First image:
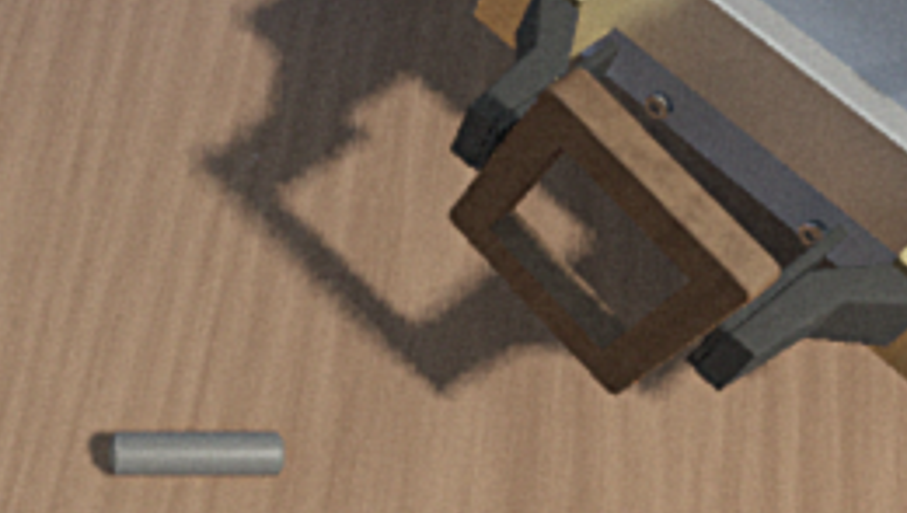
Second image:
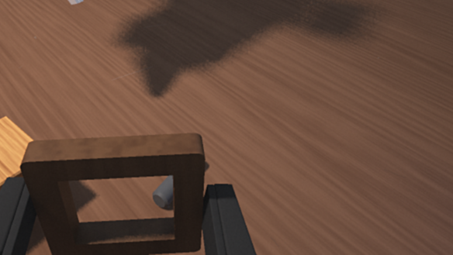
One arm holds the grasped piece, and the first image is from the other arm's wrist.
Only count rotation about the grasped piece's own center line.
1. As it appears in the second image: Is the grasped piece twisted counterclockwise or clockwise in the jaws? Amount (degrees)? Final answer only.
counterclockwise, 7.6°
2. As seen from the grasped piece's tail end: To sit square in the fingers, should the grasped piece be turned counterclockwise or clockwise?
clockwise
